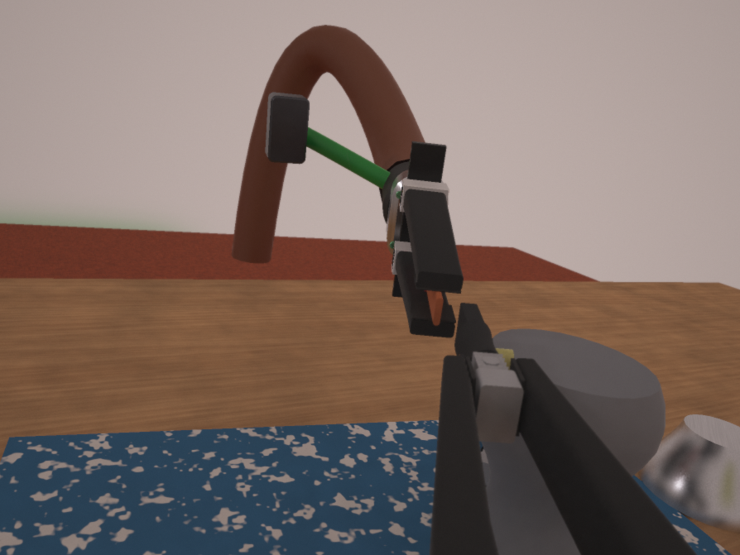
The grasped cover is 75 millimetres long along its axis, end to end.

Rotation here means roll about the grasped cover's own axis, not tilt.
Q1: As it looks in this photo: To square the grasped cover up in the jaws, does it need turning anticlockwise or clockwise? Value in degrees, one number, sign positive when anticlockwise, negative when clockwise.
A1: 3
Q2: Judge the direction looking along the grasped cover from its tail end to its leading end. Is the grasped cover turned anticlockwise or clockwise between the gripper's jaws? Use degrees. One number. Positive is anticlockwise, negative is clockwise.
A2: -3
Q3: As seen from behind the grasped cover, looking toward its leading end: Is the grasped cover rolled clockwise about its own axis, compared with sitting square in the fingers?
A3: Yes
